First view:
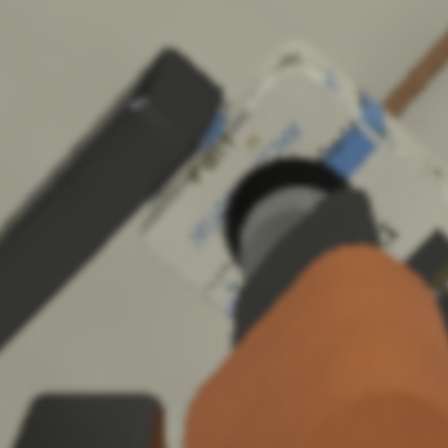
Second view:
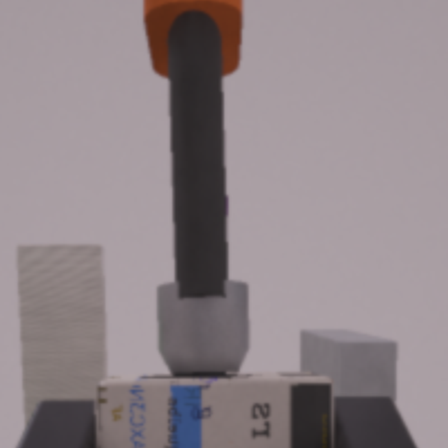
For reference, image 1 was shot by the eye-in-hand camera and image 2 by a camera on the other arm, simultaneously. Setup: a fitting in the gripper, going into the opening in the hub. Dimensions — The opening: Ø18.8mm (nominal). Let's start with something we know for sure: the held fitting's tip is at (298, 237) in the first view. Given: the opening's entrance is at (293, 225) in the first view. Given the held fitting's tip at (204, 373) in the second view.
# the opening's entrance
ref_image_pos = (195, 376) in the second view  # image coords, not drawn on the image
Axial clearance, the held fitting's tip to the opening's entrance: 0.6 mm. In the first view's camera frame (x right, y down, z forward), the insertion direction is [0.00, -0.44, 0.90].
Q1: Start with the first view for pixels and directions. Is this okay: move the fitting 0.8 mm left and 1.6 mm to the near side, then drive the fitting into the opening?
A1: No. Tilt the fitting's tail end 3.9° to the far side, pivoting on its tip. Then make that move, and push it straight in.
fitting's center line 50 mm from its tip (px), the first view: (308, 350)
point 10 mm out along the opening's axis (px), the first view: (292, 248)
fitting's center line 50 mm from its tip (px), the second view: (196, 92)
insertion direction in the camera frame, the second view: [0.01, 1.00, 0.10]
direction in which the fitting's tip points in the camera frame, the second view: [0.03, 1.00, 0.03]
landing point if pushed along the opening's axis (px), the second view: (204, 376)
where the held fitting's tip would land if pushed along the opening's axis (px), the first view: (298, 236)
